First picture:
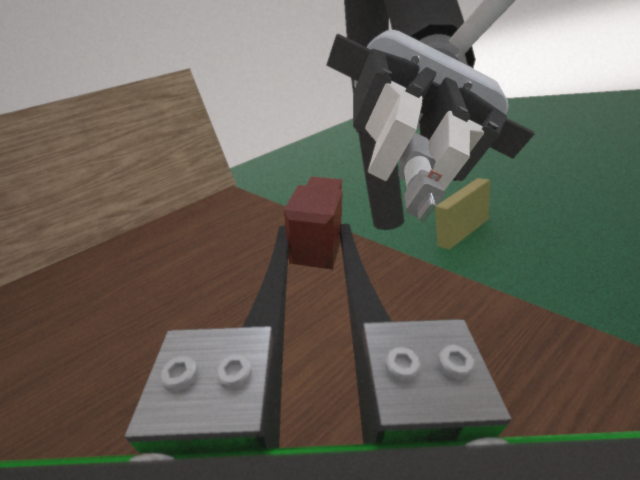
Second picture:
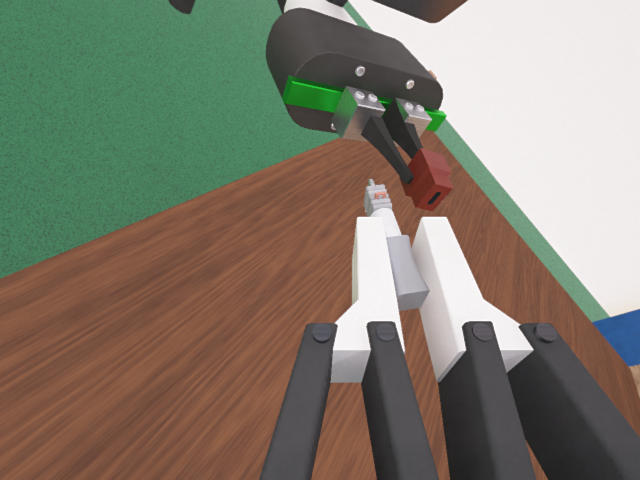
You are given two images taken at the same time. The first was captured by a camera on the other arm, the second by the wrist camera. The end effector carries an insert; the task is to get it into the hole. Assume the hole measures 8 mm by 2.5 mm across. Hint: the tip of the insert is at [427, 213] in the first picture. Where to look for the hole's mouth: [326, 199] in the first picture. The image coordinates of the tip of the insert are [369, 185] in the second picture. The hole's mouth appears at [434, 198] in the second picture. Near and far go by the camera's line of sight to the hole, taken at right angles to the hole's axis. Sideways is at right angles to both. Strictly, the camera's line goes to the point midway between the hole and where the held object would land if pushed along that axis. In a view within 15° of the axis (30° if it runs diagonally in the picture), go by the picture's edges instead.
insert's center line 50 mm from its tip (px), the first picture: [412, 150]
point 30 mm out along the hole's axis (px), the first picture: [342, 160]
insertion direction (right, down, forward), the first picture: [-0.21, 0.61, -0.76]
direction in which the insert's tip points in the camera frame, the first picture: [-0.13, 0.62, -0.78]
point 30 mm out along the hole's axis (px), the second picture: [457, 252]
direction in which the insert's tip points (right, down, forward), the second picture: [-0.15, -0.79, 0.60]
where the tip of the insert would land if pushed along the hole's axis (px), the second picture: [369, 184]
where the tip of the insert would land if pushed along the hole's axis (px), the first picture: [427, 213]

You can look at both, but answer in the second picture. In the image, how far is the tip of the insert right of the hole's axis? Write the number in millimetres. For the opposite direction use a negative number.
-23.0

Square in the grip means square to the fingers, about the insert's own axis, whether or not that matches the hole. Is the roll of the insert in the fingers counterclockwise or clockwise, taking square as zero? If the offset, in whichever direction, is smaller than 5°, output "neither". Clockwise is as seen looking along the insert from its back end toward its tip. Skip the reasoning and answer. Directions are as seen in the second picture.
neither

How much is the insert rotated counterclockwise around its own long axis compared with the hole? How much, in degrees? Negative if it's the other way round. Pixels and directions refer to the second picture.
22

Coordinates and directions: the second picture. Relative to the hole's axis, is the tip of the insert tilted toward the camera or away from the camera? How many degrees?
toward, 4°

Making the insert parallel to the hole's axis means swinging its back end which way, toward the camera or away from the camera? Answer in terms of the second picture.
toward

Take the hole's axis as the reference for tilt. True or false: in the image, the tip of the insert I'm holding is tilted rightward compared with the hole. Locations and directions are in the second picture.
False

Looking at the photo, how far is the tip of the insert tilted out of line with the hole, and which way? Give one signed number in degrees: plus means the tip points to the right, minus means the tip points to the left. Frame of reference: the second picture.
-3°

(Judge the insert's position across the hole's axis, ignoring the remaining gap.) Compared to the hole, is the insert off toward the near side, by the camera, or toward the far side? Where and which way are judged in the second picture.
Toward the near side, 21.2 mm.
